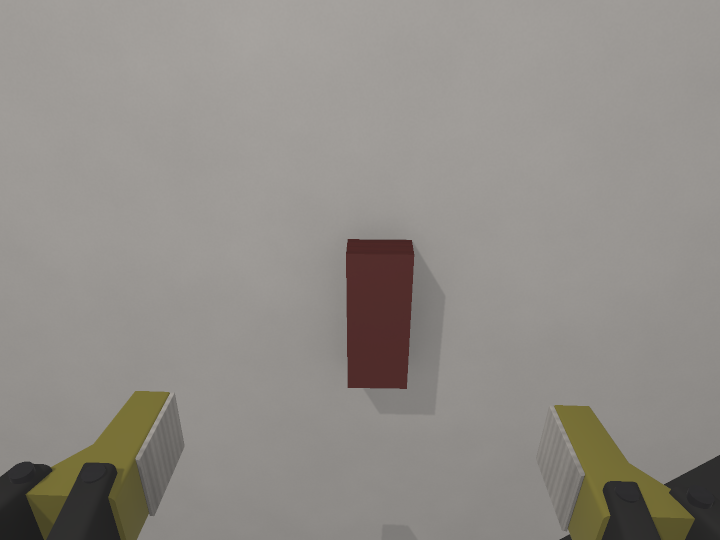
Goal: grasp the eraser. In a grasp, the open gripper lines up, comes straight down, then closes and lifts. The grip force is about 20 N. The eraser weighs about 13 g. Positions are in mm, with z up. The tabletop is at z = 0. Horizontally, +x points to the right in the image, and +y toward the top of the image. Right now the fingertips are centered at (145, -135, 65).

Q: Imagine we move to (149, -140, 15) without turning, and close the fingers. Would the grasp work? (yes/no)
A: no

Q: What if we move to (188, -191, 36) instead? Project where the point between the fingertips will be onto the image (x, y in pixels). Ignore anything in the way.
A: (479, 482)

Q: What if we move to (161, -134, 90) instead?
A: (426, 505)

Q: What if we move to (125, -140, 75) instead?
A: (279, 466)

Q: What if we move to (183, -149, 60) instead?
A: (492, 450)
